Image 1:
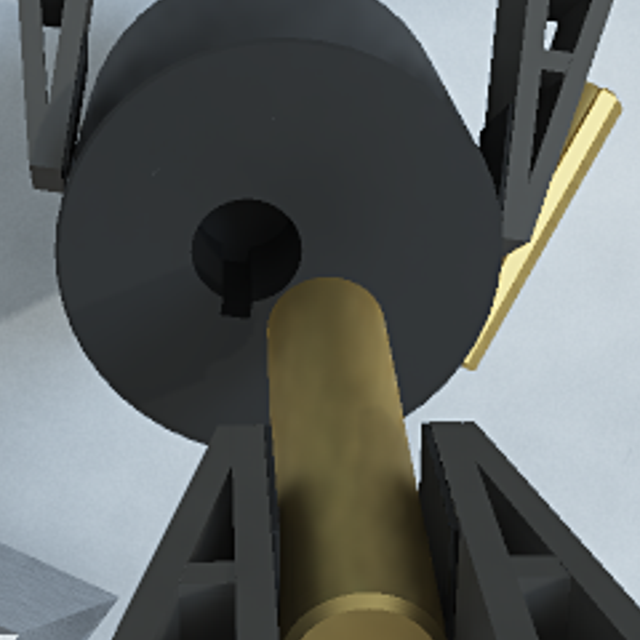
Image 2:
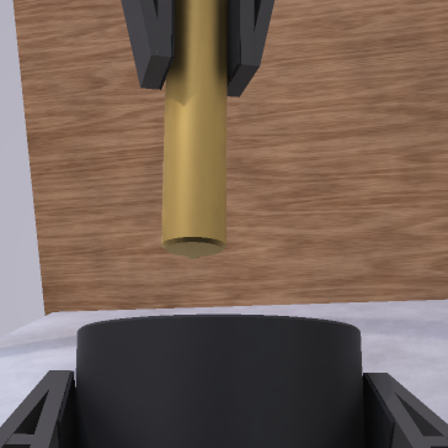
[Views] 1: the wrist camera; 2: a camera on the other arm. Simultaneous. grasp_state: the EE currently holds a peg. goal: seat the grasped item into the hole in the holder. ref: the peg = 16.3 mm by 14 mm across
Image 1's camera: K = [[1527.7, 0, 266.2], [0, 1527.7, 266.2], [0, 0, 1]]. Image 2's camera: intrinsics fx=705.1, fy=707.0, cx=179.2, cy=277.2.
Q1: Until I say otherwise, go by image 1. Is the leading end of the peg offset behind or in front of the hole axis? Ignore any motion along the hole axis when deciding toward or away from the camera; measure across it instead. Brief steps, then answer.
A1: Image 1: tip at (325, 327), hole at (246, 251)
Image 2: tip at (193, 249), hole at (238, 331)
Let g be the gap along the axis, d the offset away from image 1's camera, and s the offset to the right in image 1
s ≈ 8.6 mm
In image 1 it looks 9.6 mm out along the axis: 0.36 g + 0.93 d - 0.06 s = 9.6
In image 2 it looks 17.6 mm out along the axis: 0.99 g - 0.1 d + 0.04 s = 17.6
Solving: g = 17.8 mm, d = 4.0 mm
Answer: behind

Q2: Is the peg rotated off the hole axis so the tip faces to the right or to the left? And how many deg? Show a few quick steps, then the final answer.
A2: Tip at (325, 327)
50 mm back along its center line: (353, 572)
If it were straight, that would be at (365, 557)
The difference has a component of 12.6 px to the left
At about 11.28 px/mm, that's 12.6 / 11.28 = 1.1 mm
Its back end leans asin(1.1 / 50) = 1° that way, so its tip points to the right
Answer: 1 deg right

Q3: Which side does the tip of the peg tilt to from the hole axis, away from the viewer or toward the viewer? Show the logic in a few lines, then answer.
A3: If it were straight, the peg would be seen about 24° from end-on
It's seen about 26° from end-on
Its back end leans 26 - 24 = 2° away from the viewer, so its tip points toward the viewer
Answer: toward

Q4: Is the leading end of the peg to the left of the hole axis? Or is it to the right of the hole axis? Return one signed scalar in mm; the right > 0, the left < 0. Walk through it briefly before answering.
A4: Tip at (325, 327), hole at (246, 251)
Gap along the axis ≈ 17.8 mm
Pushed straight in, it lands at (316, 272)
Its miss has a component of 66.8 px to the right
Scale that way ≈ 7.74 px/mm
Offset = 66.8 / 7.74 = 8.6 mm
Answer: 8.6

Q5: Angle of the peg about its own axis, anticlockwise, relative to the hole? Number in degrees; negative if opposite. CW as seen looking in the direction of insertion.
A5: -1
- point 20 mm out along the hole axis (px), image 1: (250, 313)
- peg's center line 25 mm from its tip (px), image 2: (195, 140)
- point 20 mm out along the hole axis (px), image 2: (238, 238)
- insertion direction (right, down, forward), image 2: [-0.01, 0.98, -0.18]
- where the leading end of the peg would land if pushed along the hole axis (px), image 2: (193, 332)

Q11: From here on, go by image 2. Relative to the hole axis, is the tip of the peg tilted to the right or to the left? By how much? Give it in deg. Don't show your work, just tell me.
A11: 1 deg left

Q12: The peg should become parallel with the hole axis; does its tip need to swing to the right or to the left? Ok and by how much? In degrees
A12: 1 deg right

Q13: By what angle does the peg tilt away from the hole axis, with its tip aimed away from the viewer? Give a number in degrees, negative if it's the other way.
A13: -2

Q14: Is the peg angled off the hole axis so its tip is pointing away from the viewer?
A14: no
